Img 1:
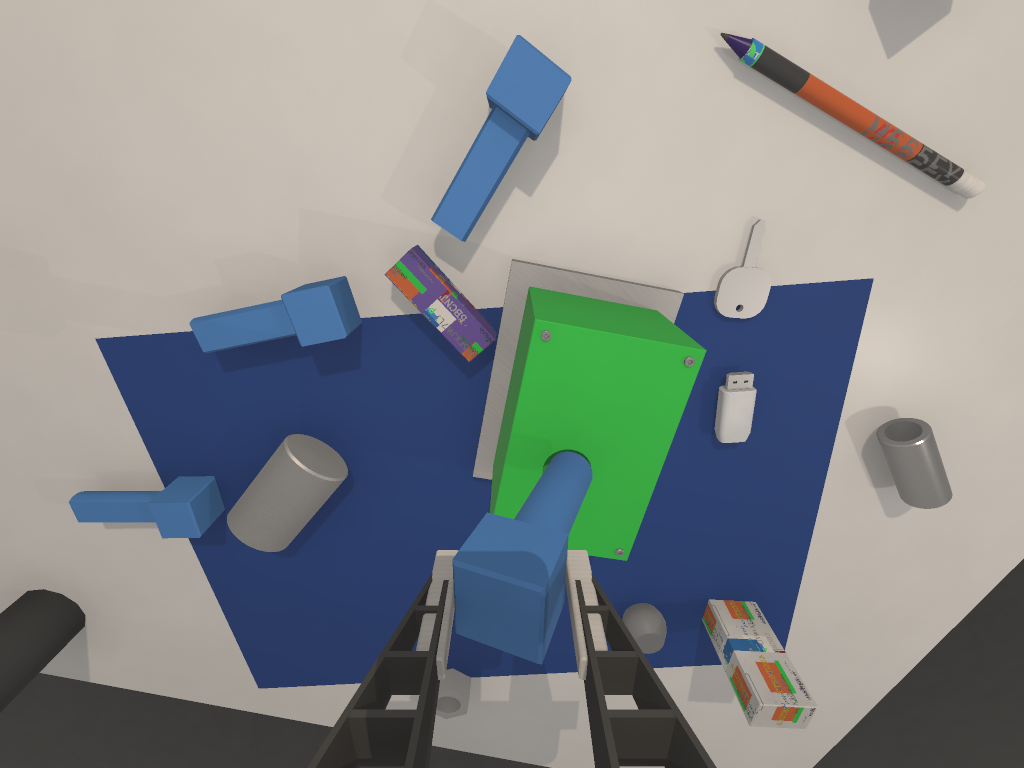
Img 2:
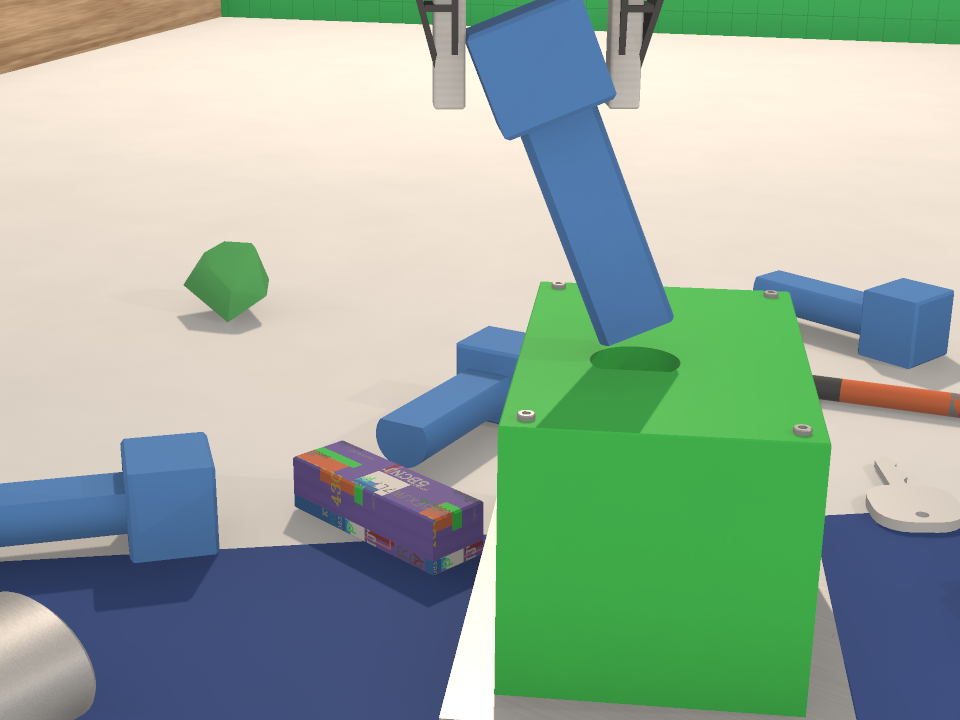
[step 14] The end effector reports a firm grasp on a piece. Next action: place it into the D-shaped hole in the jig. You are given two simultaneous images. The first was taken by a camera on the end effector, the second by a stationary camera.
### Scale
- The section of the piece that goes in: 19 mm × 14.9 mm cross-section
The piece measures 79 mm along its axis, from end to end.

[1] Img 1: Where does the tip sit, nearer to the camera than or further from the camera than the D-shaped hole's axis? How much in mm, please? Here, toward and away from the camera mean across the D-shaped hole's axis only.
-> Nearer, 3.7 mm

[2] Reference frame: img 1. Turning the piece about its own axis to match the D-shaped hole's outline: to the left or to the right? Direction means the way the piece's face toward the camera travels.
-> Right

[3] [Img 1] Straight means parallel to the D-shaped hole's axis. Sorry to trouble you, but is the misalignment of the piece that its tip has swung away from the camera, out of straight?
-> Yes

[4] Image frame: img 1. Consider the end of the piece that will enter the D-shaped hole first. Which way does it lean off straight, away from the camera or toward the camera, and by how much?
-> Away from the camera, 8.4°

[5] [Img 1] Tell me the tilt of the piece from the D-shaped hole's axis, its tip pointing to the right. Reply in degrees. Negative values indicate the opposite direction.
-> 20.4

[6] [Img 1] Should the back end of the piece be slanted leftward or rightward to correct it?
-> It should be slanted rightward.

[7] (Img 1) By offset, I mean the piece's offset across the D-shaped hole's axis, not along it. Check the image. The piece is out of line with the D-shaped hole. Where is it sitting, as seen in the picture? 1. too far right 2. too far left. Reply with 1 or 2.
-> 1

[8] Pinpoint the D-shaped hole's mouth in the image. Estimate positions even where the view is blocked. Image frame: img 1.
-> (566, 470)

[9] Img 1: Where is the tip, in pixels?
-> (570, 471)

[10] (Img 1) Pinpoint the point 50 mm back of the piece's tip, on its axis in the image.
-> (531, 545)

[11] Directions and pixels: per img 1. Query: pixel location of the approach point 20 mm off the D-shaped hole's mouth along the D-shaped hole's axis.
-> (572, 498)

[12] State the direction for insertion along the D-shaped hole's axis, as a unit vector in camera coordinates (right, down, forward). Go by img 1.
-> [0.00, -0.39, 0.92]

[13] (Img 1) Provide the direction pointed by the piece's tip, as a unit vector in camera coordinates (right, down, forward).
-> [0.37, -0.31, 0.88]

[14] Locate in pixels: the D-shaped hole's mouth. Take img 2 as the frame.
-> (635, 360)

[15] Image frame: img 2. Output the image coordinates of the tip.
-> (636, 328)

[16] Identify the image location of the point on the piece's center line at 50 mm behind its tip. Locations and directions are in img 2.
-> (563, 133)

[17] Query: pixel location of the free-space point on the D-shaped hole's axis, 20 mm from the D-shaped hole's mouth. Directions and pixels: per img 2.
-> (638, 280)

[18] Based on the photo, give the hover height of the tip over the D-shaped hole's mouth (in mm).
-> 6.9 mm

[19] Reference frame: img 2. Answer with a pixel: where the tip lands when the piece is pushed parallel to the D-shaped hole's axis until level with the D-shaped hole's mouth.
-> (634, 355)

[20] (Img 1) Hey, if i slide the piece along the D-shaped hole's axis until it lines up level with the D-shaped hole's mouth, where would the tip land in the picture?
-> (568, 462)

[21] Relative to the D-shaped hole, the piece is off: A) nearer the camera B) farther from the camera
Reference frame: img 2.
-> B

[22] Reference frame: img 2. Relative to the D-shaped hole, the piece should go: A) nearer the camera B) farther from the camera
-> A
